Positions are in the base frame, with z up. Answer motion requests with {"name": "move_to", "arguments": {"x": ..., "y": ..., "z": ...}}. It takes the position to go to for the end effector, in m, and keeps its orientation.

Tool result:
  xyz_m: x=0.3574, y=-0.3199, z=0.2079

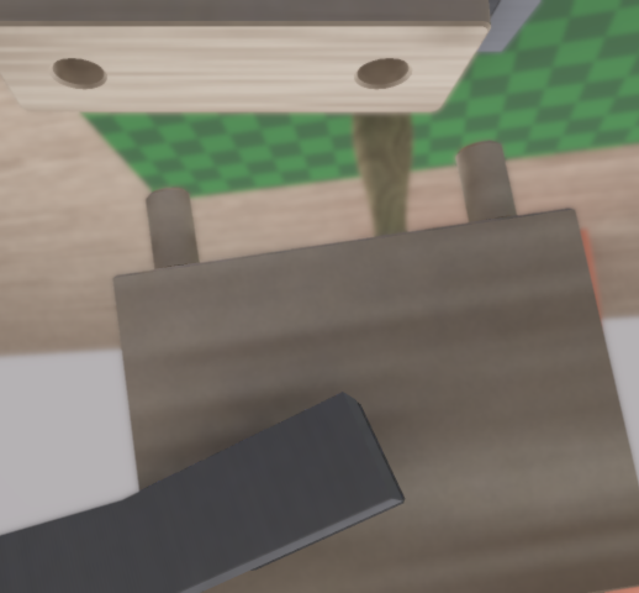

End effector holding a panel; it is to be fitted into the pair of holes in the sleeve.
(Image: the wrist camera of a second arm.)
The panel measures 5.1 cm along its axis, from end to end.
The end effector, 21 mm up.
{"name": "move_to", "arguments": {"x": 0.3574, "y": -0.3199, "z": 0.2289}}
